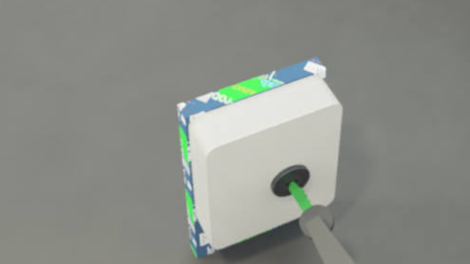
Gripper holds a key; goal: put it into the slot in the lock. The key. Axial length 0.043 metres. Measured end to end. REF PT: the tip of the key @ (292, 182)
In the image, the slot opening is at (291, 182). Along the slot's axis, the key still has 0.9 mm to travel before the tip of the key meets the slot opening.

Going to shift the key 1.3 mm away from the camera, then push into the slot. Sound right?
No. Tilt the key's rear end 5 degrees toward the camera, pivoting on its leading end. Turn it 21 degrees clockwise, as seen from its rear end. Then make that move, and guide it straight in.
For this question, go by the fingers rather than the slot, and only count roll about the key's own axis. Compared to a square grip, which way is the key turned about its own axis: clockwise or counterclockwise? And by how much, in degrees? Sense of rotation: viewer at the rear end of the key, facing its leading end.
Hard to tell from this view: probably between 8 degrees clockwise and 28 degrees counterclockwise. A closer look or another angle would help.
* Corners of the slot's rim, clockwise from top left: (285, 184), (297, 179), (297, 181), (285, 186)
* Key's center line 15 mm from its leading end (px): (303, 200)
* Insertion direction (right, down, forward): [-0.43, -0.63, 0.64]
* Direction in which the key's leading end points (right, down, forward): [-0.46, -0.67, 0.58]
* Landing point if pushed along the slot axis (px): (291, 181)
